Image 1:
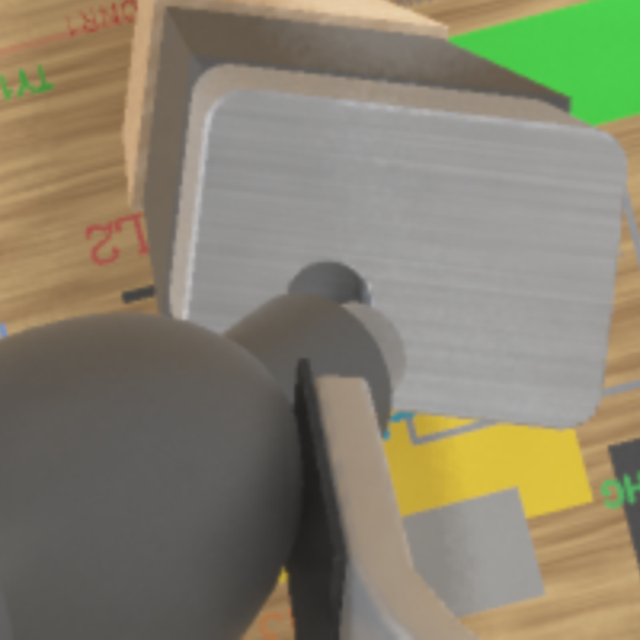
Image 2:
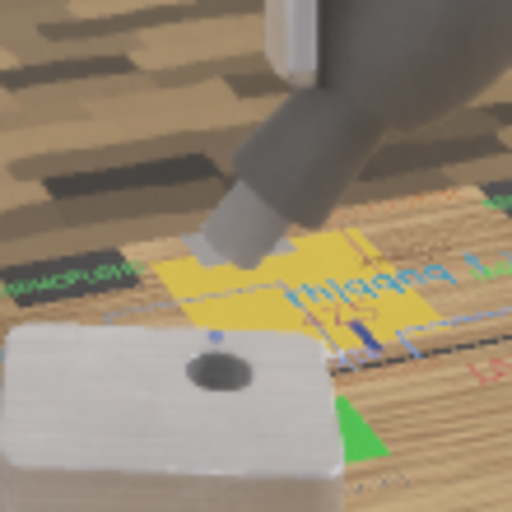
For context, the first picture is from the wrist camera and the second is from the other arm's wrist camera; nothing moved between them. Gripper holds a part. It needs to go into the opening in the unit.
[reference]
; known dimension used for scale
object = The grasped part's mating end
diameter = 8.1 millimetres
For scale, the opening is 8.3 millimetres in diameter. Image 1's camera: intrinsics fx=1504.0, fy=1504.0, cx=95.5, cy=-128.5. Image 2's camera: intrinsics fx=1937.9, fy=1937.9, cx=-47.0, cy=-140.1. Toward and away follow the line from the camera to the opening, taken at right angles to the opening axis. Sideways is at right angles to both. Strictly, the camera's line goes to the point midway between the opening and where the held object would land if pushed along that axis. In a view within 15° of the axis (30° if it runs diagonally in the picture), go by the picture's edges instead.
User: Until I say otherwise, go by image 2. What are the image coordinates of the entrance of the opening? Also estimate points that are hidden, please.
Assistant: [219, 370]
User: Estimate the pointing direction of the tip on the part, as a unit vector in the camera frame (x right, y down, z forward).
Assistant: [-0.56, 0.78, 0.27]
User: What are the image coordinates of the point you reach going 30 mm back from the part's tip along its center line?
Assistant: [383, 61]
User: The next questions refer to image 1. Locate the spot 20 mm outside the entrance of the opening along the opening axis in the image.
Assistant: [366, 374]
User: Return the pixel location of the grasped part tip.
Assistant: [362, 351]
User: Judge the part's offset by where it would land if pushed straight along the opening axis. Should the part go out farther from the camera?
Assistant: Yes
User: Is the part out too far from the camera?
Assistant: No
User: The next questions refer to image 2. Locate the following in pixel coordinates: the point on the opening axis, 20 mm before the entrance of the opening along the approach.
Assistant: [226, 231]
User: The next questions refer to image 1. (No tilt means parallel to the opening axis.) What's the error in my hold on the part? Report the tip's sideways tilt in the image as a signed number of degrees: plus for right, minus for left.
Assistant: 30°
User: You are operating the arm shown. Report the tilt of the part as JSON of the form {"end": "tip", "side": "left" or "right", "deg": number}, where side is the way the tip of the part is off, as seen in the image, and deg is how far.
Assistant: {"end": "tip", "side": "right", "deg": 30}
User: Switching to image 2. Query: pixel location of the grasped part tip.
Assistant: [228, 247]
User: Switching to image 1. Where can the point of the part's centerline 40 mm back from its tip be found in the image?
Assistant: [86, 511]
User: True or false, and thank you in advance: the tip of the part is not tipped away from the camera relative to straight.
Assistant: False
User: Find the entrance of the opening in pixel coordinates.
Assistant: [328, 305]
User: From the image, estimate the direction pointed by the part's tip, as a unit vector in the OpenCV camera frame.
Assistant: [0.57, 0.01, 0.82]
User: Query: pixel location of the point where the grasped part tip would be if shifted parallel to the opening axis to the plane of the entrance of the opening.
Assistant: [328, 290]
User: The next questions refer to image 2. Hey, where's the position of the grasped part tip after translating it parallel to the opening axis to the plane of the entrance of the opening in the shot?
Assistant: [221, 377]
